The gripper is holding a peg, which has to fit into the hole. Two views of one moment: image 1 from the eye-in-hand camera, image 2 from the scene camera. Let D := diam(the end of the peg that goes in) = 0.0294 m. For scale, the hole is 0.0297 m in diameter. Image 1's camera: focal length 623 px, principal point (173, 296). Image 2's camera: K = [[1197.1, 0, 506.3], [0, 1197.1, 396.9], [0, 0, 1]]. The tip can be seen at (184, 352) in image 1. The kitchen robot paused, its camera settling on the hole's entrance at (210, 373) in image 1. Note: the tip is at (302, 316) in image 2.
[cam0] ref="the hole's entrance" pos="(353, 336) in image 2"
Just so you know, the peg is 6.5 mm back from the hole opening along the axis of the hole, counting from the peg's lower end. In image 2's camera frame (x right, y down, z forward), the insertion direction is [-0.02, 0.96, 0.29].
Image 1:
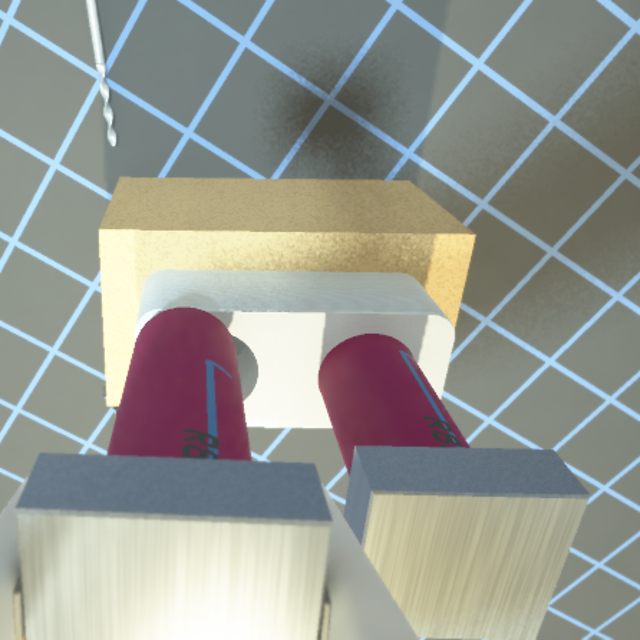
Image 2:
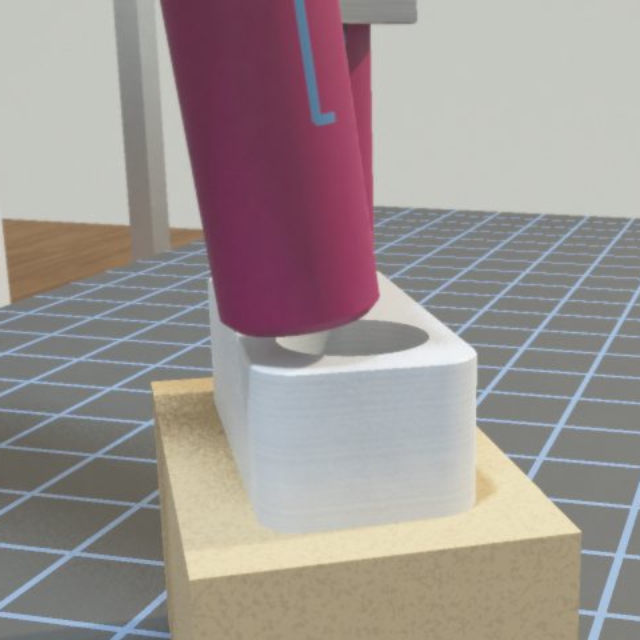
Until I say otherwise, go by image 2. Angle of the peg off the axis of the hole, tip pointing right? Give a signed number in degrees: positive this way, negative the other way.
7

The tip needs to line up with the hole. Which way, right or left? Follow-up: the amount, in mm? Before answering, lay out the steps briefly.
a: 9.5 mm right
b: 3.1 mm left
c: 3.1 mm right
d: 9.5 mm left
Tip at (302, 316), hole at (353, 336)
Gap along the axis ≈ 6.5 mm
Pushed straight in, it lands at (303, 350)
Its miss has a component of 50.4 px left
Scale that way ≈ 5.31 px/mm
Offset = 50.4 / 5.31 = 9.5 mm
=> a

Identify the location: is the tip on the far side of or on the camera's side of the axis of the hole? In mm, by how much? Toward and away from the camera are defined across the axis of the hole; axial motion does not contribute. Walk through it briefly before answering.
Image 2: tip at (302, 316), hole at (353, 336)
Image 1: tip at (184, 352), hole at (210, 373)
Let g be the gap along the axis, d the offset away from image 2's camera, and s the offset to the right in image 2
s ≈ -9.5 mm
In image 2 it looks 3.9 mm out along the axis: 0.97 g + 0.24 d = 3.9
In image 1 it looks -7.0 mm across the axis (right is positive): 0.97 d - 0.25 s = -7.0
Solving: g = 6.4 mm, d = -9.7 mm
=> 9.7 mm to the camera's side

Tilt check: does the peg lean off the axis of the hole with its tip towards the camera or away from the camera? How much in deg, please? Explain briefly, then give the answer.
If it were straight, the peg would be seen about 77° from end-on
It's seen about 75° from end-on
Its back end leans 77 - 75 = 2° towards the camera, so its tip points away from the camera
=> 2° away

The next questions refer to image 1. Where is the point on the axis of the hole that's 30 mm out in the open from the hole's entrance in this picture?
(213, 434)

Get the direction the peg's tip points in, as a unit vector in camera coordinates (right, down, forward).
[0.04, -0.31, 0.95]

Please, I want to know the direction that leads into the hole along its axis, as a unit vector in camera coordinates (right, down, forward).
[0.02, -0.43, 0.90]

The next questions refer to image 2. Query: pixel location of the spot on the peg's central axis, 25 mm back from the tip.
(279, 181)

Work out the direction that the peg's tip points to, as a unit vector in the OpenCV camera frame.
[0.10, 0.94, 0.34]

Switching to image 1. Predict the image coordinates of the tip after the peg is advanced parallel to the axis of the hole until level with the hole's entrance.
(184, 341)

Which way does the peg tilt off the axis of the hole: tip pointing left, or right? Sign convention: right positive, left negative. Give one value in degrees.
1
